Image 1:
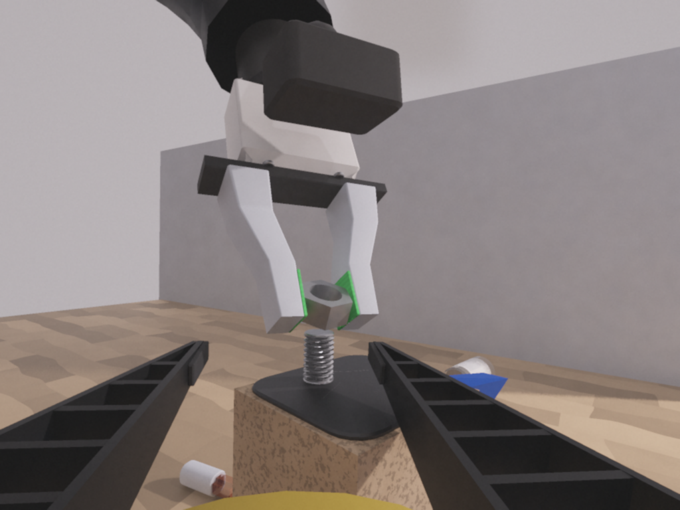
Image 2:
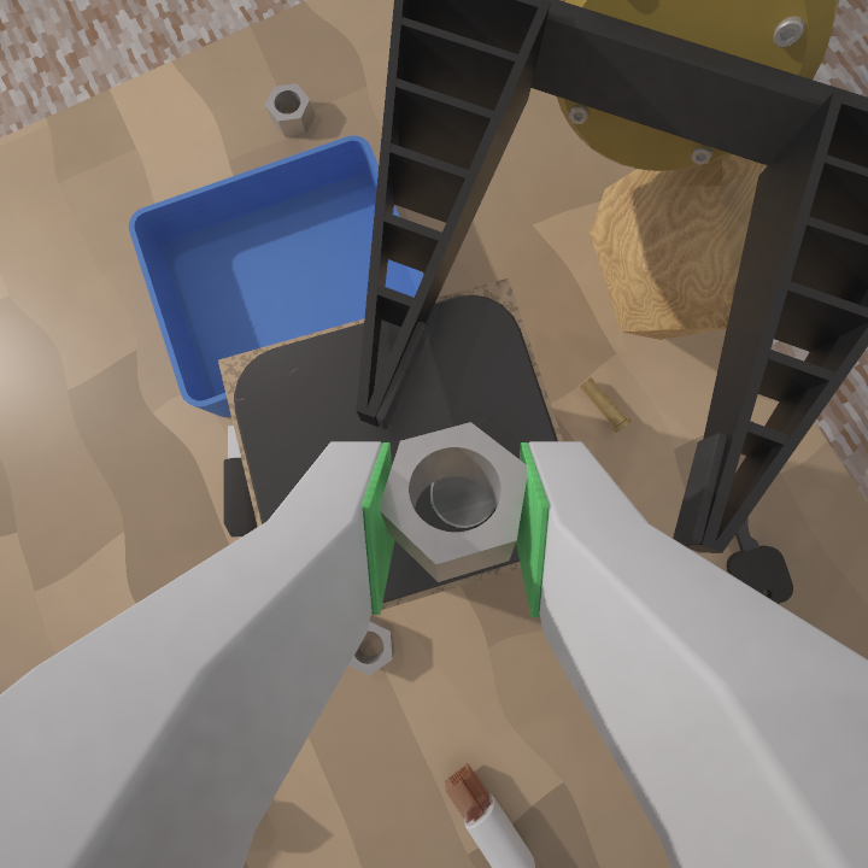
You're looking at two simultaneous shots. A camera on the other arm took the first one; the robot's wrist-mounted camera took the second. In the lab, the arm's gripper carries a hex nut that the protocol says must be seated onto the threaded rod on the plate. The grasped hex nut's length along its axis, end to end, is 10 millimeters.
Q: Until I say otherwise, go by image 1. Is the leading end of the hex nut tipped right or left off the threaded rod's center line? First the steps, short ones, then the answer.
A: Leading end at [320, 315]
10 mm back along its center line: [325, 293]
If it were straight, that would be at [320, 289]
The difference has a component of 5.0 px right
At about 2.57 px/mm, that's 5.0 / 2.57 = 1.9 mm
Its back end leans asin(1.9 / 10) = 11° that way, so its leading end points left
So: Left

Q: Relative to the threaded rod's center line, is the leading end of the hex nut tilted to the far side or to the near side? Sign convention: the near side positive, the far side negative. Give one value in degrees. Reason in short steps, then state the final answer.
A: If it were straight, the hex nut would be seen about 80° from end-on
It's seen about 61° from end-on
Its back end leans 80 - 61 = 19° to the near side, so its leading end points to the far side
So: -19

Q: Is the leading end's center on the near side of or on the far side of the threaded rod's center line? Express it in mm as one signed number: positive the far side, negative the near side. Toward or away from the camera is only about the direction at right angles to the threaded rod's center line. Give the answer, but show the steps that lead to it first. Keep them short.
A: Leading end at [320, 315], threaded rod at [319, 331]
Gap along the axis ≈ 5.8 mm
Pushed straight on, it lands at [319, 329]
Its miss has a component of 2.1 px to the far side
Scale that way ≈ 0.57 px/mm
Offset = 2.1 / 0.57 = 3.7 mm
So: 3.7
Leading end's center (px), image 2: [454, 513]
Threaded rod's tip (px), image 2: [463, 493]
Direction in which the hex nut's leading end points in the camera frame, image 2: [0.04, 0.50, 0.86]
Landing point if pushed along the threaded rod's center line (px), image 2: [453, 512]
